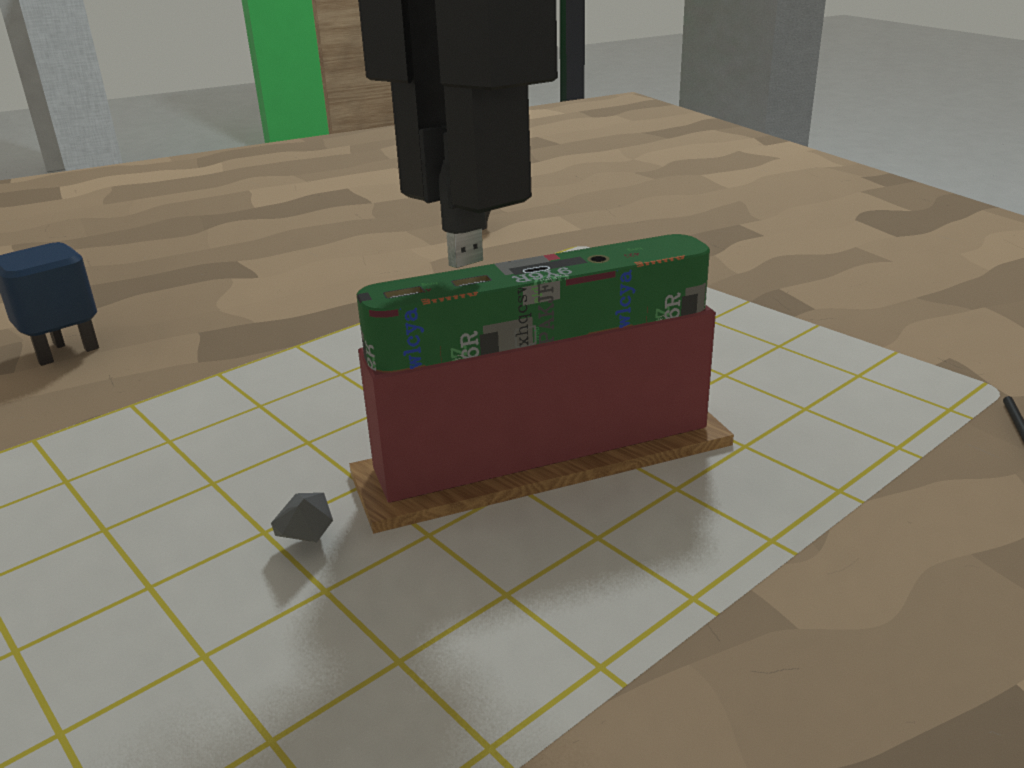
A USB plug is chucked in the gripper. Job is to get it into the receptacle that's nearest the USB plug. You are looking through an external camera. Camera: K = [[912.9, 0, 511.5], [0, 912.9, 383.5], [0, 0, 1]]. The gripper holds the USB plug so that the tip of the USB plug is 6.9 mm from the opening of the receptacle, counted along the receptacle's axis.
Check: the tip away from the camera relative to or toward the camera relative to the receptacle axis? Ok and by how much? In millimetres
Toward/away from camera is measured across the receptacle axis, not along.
Toward, 1.0 mm
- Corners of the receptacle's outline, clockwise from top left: (451, 281), (486, 275), (491, 280), (456, 286)
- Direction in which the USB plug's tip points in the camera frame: [0.04, 0.91, 0.41]
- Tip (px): (466, 263)
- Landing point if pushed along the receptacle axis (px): (467, 282)

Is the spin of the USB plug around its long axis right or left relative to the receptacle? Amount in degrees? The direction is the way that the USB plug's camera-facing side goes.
Right, 22°

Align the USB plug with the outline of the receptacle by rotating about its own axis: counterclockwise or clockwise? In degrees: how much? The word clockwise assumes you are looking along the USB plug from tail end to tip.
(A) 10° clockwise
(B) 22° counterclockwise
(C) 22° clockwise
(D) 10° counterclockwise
C
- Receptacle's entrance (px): (471, 280)
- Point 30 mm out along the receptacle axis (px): (466, 195)
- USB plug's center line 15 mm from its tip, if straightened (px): (463, 220)
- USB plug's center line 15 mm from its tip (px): (463, 219)
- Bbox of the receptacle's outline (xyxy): [451, 275, 491, 286]

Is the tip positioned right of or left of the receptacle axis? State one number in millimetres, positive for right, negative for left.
-1.5

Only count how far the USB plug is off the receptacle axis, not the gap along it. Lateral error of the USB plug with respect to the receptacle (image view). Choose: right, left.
Left

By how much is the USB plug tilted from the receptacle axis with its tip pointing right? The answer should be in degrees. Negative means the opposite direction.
0

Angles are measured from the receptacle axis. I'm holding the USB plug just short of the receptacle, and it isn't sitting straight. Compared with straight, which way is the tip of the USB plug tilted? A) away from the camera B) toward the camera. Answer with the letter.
B

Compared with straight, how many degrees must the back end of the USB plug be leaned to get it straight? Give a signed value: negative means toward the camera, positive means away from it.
-5°
